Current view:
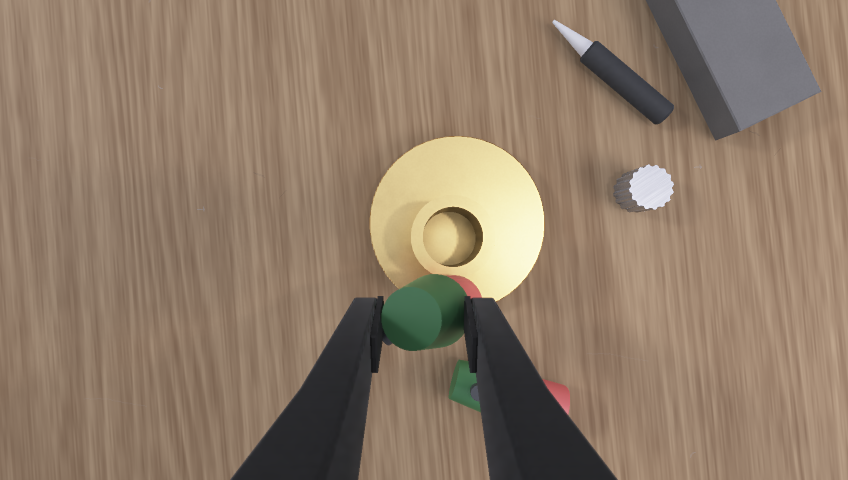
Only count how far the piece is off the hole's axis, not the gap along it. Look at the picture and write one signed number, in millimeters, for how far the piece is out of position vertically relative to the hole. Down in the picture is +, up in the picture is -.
+22.8 mm
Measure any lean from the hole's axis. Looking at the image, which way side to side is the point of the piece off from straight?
Right
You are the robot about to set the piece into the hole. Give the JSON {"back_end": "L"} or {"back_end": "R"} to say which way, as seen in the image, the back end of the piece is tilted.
{"back_end": "L"}
